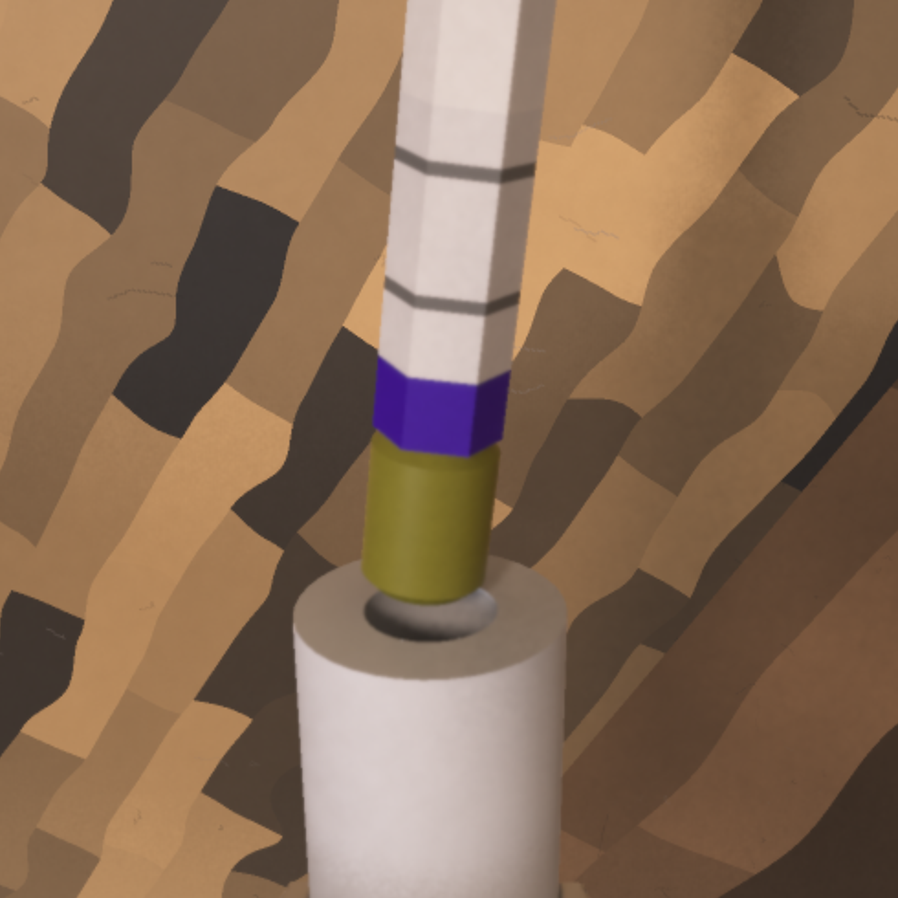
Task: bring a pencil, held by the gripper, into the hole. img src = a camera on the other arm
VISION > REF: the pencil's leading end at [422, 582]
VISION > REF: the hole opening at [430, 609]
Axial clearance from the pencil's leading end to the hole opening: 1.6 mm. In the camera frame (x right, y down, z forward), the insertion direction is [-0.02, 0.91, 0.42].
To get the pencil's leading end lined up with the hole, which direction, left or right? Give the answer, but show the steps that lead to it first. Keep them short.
Leading end at [422, 582], hole at [430, 609]
Gap along the axis ≈ 1.6 mm
Pushed straight in, it lands at [422, 600]
Its miss has a component of 8.2 px left
Scale that way ≈ 13.41 px/mm
Offset = 8.2 / 13.41 = 0.6 mm
=> right

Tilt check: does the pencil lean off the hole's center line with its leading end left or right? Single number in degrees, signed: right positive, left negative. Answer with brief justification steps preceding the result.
Leading end at [422, 582]
30 mm back along its center line: [463, 180]
If it were straight, that would be at [415, 177]
The difference has a component of 48.2 px right
At about 15.2 px/mm, that's 48.2 / 15.2 = 3.2 mm
Its back end leans asin(3.2 / 30) = 6° that way, so its leading end points left
=> -6

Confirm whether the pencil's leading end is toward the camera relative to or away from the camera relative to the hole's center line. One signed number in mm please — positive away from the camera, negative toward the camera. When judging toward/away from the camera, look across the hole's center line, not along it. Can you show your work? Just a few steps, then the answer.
Leading end at [422, 582], hole at [430, 609]
Gap along the axis ≈ 1.6 mm
Pushed straight in, it lands at [422, 600]
Its miss has a component of 8.7 px away from the camera
Scale that way ≈ 6.34 px/mm
Offset = 8.7 / 6.34 = 1.4 mm
=> 1.4
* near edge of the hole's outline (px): [431, 642]
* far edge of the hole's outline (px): [430, 578]
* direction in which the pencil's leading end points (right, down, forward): [-0.12, 0.90, 0.41]
